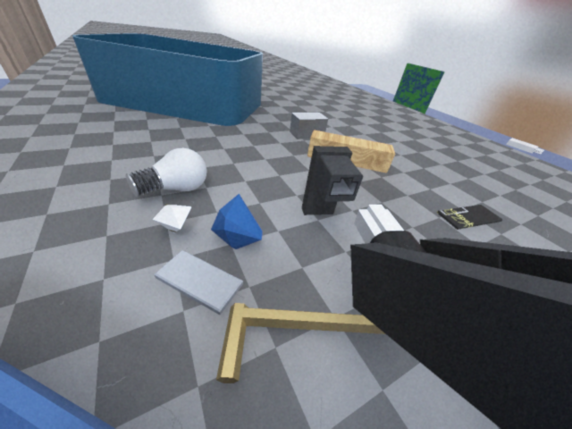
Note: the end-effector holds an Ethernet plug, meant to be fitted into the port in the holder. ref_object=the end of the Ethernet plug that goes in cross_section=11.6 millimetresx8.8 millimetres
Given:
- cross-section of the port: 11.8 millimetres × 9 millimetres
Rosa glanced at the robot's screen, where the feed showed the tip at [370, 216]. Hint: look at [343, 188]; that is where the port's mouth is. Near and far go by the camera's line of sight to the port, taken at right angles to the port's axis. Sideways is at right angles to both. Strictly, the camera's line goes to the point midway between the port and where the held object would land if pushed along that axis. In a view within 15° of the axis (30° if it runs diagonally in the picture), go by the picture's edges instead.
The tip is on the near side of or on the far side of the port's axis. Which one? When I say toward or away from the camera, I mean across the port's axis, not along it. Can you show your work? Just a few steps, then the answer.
Tip at [370, 216], port at [343, 188]
Gap along the axis ≈ 25.6 mm
Pushed straight in, it lands at [346, 180]
Its miss has a component of 5.8 px to the near side
Scale that way ≈ 1.6 px/mm
Offset = 5.8 / 1.6 = 3.6 mm
Answer: near side
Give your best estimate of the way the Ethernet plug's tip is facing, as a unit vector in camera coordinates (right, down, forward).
[-0.12, -0.61, 0.78]
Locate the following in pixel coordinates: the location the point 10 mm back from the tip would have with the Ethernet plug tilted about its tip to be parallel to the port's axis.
[382, 234]
